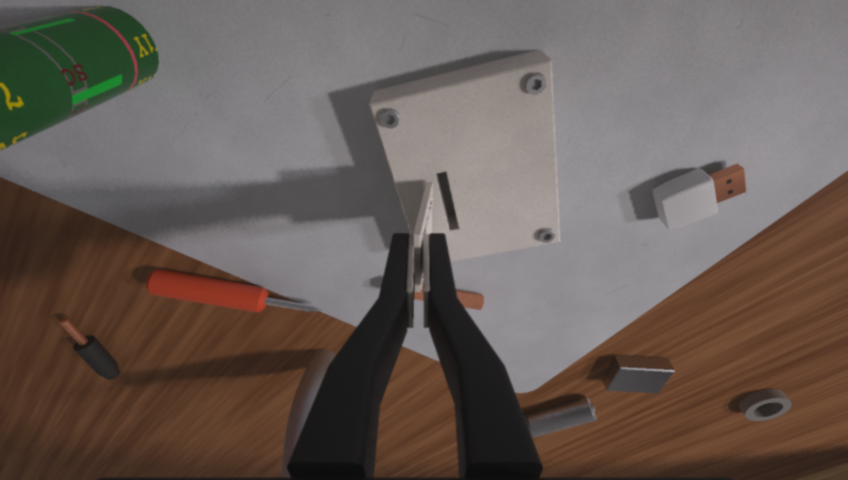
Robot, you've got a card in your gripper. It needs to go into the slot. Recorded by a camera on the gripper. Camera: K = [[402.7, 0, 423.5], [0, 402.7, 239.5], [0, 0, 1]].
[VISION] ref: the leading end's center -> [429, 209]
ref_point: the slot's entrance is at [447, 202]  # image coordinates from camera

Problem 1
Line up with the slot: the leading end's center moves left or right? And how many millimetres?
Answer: Right, 7 mm

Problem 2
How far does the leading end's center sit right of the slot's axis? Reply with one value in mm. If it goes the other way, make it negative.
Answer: -7

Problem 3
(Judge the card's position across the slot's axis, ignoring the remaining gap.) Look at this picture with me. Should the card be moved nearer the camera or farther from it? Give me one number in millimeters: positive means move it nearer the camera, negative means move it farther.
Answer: +2 mm

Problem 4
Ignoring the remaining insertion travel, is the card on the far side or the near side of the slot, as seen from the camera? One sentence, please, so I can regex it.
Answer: It is on the far side.

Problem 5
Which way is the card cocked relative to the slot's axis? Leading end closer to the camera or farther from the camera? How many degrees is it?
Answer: Closer, 1°

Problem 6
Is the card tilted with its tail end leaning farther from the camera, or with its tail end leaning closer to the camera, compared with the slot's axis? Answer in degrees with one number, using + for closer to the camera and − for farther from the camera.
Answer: -1

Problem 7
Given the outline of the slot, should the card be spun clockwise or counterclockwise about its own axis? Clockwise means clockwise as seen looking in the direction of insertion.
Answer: Counterclockwise

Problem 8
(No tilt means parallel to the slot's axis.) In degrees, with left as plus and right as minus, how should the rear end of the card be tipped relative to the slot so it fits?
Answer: -8°

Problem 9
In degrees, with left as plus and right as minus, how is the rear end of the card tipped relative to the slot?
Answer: +8°

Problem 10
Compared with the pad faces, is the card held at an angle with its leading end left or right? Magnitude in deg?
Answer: Right, 8°

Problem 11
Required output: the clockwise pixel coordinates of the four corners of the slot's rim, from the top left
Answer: [435, 174], [446, 171], [459, 229], [449, 231]

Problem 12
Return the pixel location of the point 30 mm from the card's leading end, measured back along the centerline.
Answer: [418, 261]

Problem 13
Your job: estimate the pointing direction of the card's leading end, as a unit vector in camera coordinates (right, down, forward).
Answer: [0.13, -0.61, 0.78]

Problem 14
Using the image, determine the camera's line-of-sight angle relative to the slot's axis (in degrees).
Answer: 31°

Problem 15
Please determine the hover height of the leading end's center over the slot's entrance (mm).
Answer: 2 mm

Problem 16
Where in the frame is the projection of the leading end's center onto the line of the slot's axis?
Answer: [448, 205]

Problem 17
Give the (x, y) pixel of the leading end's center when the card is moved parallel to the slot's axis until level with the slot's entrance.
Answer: [429, 207]
